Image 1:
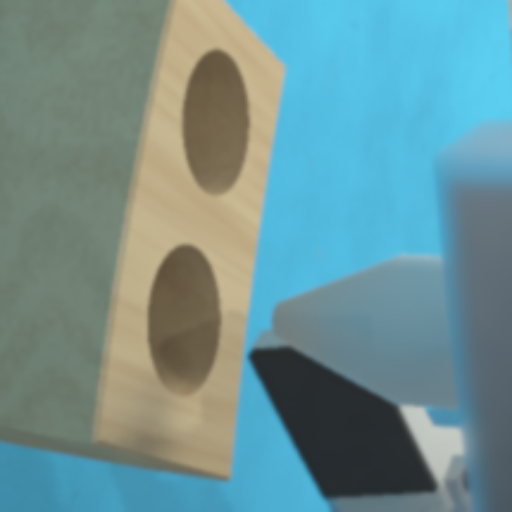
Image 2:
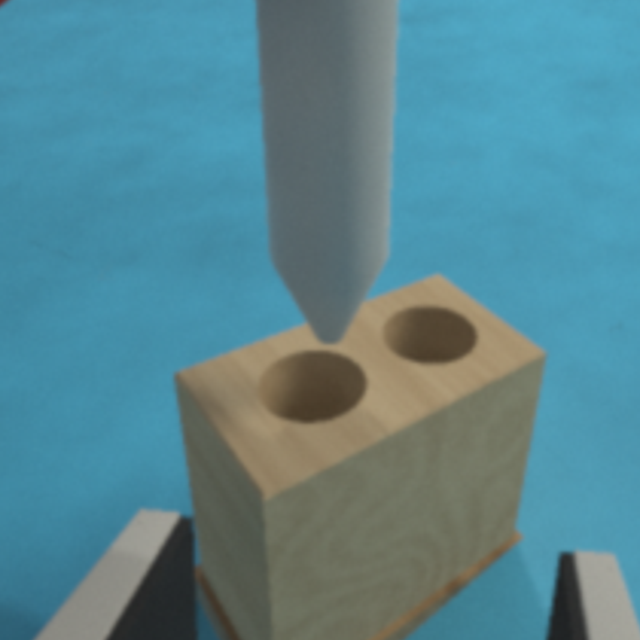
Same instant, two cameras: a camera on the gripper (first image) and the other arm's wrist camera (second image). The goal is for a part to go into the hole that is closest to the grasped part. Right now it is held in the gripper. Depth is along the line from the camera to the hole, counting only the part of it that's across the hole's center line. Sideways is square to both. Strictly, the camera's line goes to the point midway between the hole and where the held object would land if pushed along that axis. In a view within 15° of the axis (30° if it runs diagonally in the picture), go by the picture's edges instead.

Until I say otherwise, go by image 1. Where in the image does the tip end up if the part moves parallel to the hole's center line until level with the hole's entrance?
(198,312)
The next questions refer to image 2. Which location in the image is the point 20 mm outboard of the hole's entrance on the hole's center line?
(311,291)
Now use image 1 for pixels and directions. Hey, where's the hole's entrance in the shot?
(185,320)
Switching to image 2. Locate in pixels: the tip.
(330,336)
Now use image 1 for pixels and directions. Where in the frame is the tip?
(279,320)
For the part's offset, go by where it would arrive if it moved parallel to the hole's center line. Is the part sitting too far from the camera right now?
Yes
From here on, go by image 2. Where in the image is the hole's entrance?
(313,384)
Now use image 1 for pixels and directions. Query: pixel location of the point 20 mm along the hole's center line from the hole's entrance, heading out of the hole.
(327,334)
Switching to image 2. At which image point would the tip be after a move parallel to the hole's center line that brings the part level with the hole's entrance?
(330,389)
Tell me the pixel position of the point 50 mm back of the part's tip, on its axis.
(328,43)
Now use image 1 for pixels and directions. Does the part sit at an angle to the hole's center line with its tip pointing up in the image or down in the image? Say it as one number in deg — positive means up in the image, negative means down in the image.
0
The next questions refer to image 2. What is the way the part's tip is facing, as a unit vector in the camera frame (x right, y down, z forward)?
[-0.08, 0.87, 0.48]
